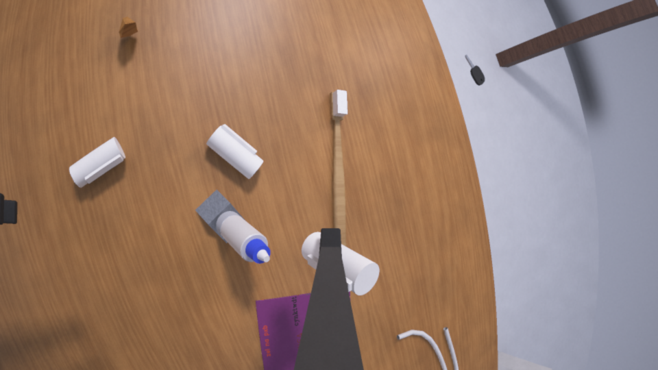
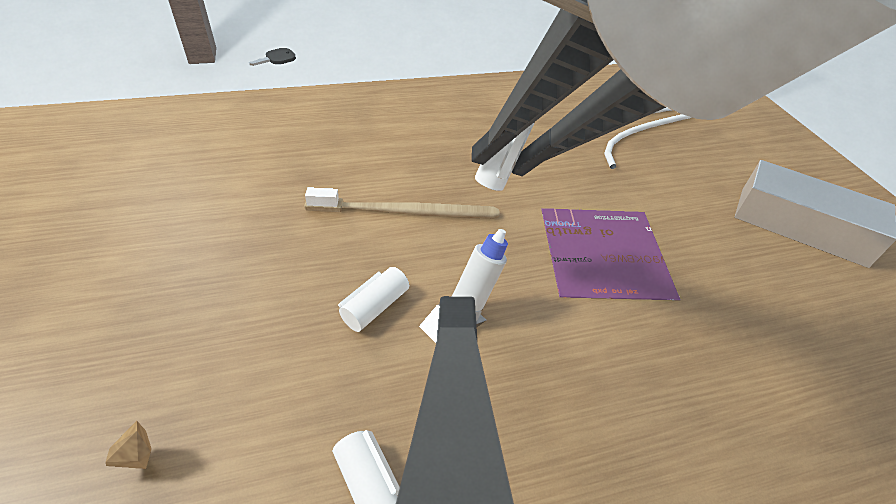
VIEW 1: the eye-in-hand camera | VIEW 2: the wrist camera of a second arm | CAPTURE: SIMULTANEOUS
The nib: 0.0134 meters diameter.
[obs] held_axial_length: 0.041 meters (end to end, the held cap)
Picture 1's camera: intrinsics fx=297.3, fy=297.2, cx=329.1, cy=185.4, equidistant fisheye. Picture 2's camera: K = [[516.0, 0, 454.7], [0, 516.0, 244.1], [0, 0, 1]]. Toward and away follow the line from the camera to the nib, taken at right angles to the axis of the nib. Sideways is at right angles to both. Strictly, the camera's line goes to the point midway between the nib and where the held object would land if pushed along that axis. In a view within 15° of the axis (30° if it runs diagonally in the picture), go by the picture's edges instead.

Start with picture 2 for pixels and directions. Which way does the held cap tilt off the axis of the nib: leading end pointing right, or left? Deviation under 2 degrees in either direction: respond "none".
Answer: none

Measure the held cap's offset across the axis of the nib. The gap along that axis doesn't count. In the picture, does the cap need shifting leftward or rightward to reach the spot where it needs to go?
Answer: It needs shifting rightward.

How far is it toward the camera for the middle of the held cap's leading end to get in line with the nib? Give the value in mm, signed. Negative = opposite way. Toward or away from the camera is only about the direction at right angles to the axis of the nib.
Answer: +15.6

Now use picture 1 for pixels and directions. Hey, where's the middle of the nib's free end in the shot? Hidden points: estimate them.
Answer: (266, 259)

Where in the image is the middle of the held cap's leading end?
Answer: (313, 246)

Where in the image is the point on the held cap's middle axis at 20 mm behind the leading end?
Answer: (337, 261)

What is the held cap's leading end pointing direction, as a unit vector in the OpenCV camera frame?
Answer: [-0.65, -0.25, 0.72]

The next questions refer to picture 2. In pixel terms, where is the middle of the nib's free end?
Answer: (502, 230)

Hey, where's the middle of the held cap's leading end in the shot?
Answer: (489, 183)

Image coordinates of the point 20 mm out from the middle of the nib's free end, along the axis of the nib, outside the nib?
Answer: (517, 199)

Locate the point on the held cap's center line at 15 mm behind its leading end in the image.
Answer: (499, 159)

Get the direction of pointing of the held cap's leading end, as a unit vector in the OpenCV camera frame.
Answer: [-0.37, 0.82, 0.44]

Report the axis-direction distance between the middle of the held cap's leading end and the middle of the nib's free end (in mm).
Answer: 16.3

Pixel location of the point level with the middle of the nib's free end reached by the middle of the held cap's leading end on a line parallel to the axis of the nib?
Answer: (477, 207)

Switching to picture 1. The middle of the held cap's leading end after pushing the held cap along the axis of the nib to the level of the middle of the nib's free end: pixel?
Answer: (297, 235)

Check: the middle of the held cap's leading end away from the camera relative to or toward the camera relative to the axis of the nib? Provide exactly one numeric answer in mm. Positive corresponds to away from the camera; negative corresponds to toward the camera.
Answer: +8.0

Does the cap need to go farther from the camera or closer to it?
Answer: Closer to the camera, by 8.0 mm.

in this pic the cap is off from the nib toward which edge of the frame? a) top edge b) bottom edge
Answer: a

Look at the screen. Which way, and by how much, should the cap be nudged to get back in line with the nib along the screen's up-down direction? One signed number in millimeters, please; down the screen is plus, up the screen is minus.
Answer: +22.4 mm
